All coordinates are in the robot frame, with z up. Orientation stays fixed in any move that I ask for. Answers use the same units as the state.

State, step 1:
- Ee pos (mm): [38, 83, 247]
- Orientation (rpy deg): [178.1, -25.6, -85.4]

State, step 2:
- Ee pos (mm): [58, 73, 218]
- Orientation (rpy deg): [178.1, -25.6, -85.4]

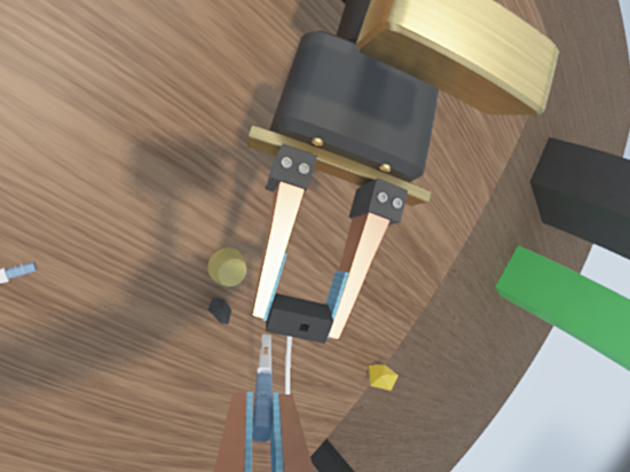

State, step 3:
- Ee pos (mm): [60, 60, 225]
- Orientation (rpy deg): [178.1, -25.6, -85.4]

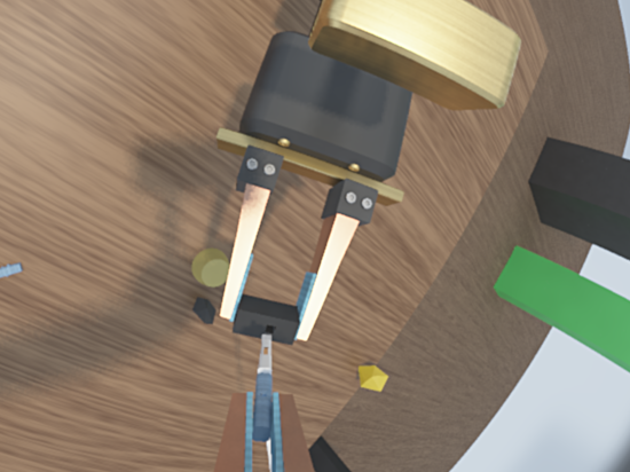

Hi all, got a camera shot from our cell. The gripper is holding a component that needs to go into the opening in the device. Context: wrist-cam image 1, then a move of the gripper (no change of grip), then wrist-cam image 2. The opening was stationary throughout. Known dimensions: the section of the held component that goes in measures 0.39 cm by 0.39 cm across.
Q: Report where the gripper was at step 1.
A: [38, 83, 247]

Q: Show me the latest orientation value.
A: [178.1, -25.6, -85.4]
